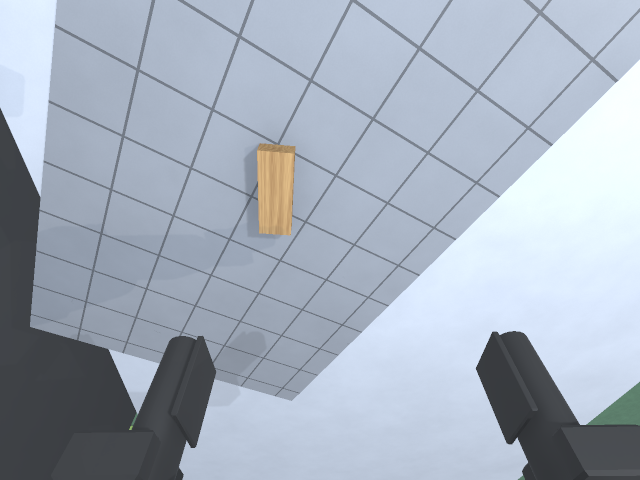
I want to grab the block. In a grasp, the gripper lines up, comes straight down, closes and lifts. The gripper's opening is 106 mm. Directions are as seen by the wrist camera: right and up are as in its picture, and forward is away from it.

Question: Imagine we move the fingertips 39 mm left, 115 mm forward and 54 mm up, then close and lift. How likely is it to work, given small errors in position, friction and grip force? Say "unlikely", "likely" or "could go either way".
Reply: could go either way

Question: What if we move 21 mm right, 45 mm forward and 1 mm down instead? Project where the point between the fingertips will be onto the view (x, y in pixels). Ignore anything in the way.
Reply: [379, 324]

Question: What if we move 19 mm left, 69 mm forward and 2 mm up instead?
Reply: [305, 309]
